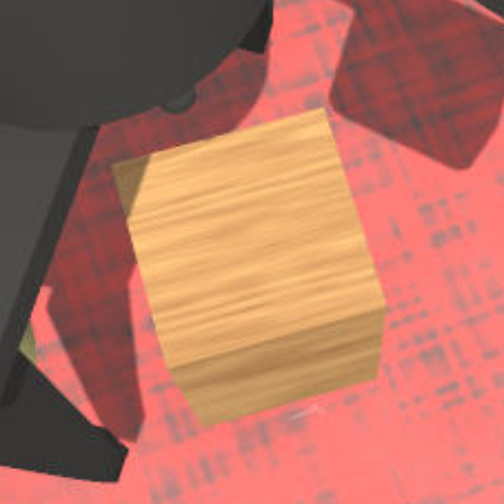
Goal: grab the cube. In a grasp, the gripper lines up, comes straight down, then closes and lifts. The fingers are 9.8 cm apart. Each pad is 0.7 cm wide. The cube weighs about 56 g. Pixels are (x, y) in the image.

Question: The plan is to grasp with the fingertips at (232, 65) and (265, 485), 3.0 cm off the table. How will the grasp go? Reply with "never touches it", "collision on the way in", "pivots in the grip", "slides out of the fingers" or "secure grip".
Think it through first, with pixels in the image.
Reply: Way in: clear.
The fingers overlap it by 1.5 cm from their tips.
Width at the pads: 4.6 cm
Once gripped, the pads press on it about 10° from head-on.
Weight: about 56 g
Center of mass: (257, 282), 0.1 cm horizontally from the middle of where it's gripped
The pads can hold that.
Answer: secure grip
